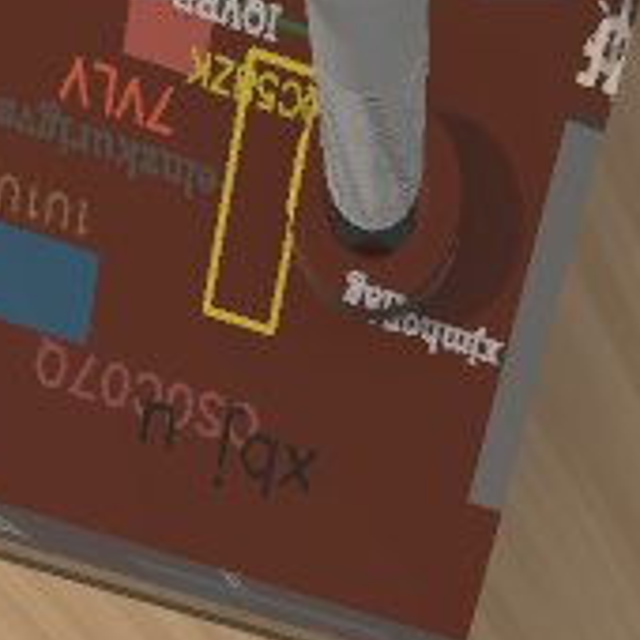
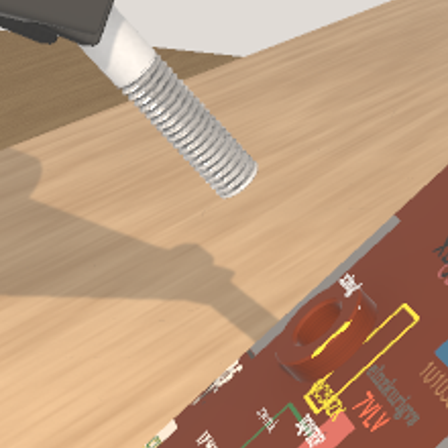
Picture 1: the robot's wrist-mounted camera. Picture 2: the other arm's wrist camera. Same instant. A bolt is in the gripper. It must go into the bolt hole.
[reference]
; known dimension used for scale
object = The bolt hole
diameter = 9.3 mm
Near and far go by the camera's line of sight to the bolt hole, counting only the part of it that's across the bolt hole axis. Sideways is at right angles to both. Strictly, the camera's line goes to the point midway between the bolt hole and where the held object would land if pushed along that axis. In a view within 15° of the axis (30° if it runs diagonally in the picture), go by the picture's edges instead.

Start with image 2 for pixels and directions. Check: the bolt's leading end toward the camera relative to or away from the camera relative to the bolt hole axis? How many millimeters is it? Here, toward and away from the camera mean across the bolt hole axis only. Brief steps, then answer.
Image 2: tip at (239, 181), bolt hole at (316, 321)
Image 1: tip at (374, 171), bolt hole at (376, 197)
Let g be the gap along the axis, d the offset away from image 2's camera, and s the offset to the right in image 2
s ≈ 6.5 mm
In image 2 it looks 24.0 mm out along the axis: 0.91 g + 0.41 d = 24.0
In image 1 it looks -0.3 mm across the axis (right is positive): 0.99 d - 0.15 s = -0.3
Solving: g = 26.1 mm, d = 0.7 mm
So: Away, 0.7 mm

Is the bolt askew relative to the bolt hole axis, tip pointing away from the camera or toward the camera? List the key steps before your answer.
Tip at (239, 181)
20 mm back along its center line: (154, 89)
If it were straight, that would be at (152, 88)
The difference has a component of 1.6 px toward the camera
At about 1.89 px/mm, that's 1.6 / 1.89 = 0.8 mm
Its tail end leans asin(0.8 / 20) = 2° that way, so its tip points away from the camera
So: Away

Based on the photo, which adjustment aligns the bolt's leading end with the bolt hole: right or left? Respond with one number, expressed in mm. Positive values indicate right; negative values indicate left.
-6.5
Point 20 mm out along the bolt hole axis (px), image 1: (383, 103)
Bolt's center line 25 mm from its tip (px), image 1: (367, 11)
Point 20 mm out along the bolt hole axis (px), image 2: (235, 237)
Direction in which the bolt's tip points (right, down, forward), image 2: [0.57, 0.65, 0.49]
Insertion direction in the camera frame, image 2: [0.59, 0.66, 0.46]
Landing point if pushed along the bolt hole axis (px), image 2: (344, 292)
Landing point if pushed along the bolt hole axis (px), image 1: (367, 278)
